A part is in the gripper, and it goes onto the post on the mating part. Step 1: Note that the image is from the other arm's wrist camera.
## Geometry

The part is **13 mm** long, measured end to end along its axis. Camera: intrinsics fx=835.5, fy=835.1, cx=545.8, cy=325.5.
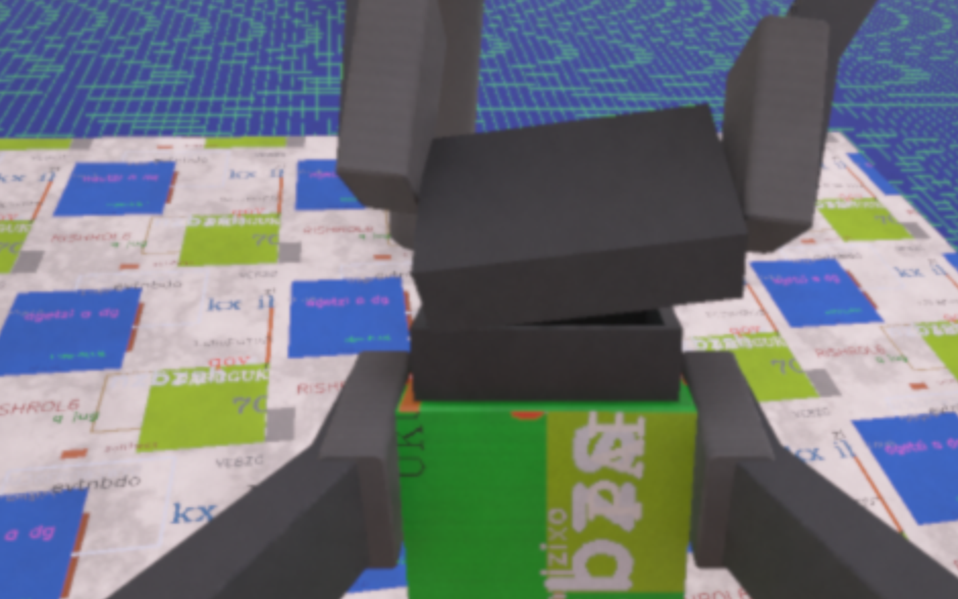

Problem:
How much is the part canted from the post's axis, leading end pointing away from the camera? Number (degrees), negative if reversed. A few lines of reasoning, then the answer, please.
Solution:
If it were straight, the part would be seen about 77° from end-on
It's seen about 48° from end-on
Its back end leans 77 - 48 = 29° toward the camera, so its leading end points away from the camera
So: +29
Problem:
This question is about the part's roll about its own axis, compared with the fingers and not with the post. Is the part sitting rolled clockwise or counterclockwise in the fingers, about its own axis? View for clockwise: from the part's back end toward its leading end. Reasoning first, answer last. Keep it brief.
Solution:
Across its leading end, its midline runs from (437, 262) to (724, 228)
Square in the fingers, that would run from (439, 251) to (726, 239)
So it's rolled about 6° counterclockwise
So: counterclockwise
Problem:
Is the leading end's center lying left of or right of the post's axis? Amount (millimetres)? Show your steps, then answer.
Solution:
Leading end at (579, 245), post at (546, 302)
Gap along the axis ≈ 10.4 mm
Pushed straight on, it lands at (578, 308)
Its miss has a component of 32.2 px right
Scale that way ≈ 6.1 px/mm
Offset = 32.2 / 6.1 = 5.3 mm
So: 5.3 mm right
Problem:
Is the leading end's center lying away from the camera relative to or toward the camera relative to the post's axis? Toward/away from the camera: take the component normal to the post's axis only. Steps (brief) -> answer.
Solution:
Leading end at (579, 245), post at (546, 302)
Gap along the axis ≈ 10.4 mm
Pushed straight on, it lands at (578, 308)
Its miss has a component of 5.6 px toward the camera
Scale that way ≈ 1.81 px/mm
Offset = 5.6 / 1.81 = 3.1 mm
So: toward
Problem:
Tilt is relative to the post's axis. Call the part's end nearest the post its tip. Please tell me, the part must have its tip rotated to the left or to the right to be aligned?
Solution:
To the left.
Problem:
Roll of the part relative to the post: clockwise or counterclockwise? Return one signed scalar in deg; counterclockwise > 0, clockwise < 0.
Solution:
0
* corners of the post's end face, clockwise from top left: (432, 280), (660, 280), (683, 329), (408, 329)
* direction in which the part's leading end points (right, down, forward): [0.13, 0.67, 0.73]
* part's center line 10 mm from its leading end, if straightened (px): (580, 182)
